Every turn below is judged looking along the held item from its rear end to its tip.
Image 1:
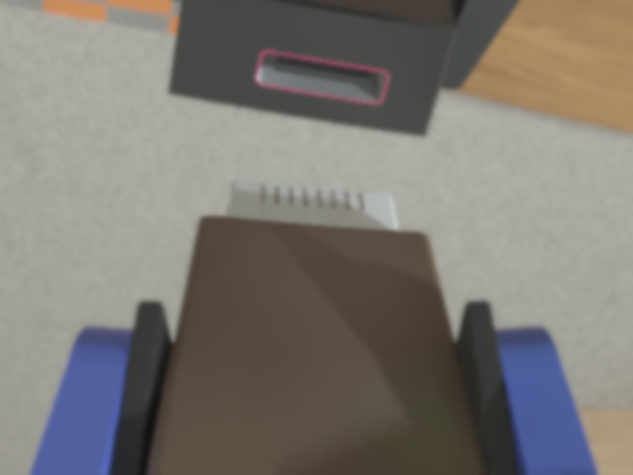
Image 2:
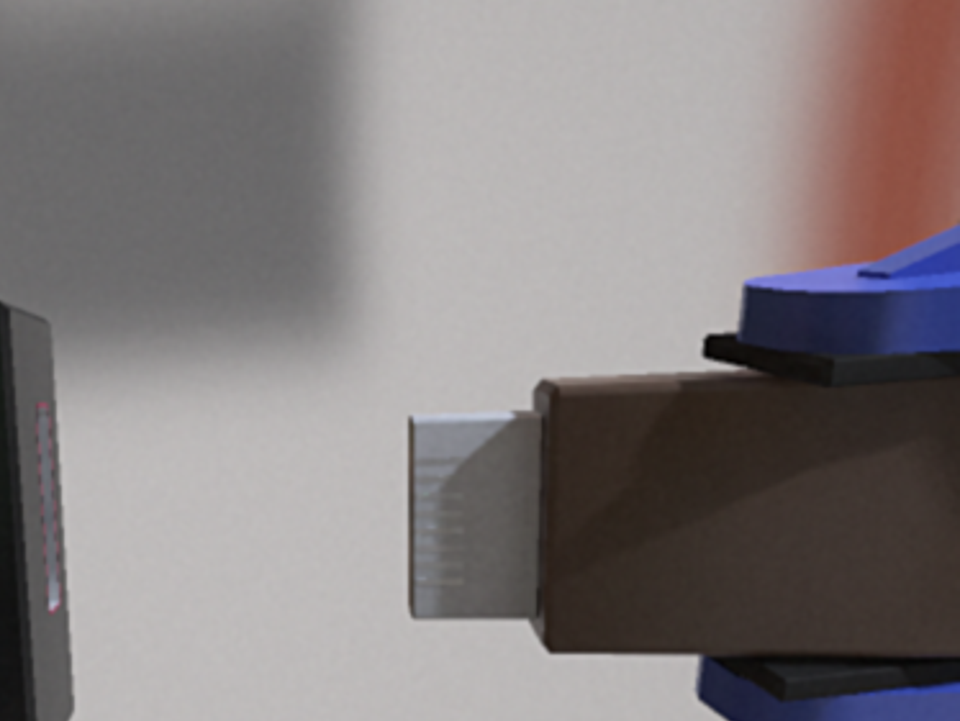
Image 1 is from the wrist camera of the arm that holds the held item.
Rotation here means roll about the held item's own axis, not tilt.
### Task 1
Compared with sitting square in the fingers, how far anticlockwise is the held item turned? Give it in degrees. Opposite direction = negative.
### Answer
-6
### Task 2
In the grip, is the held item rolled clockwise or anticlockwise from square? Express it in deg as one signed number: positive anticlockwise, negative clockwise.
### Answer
-6
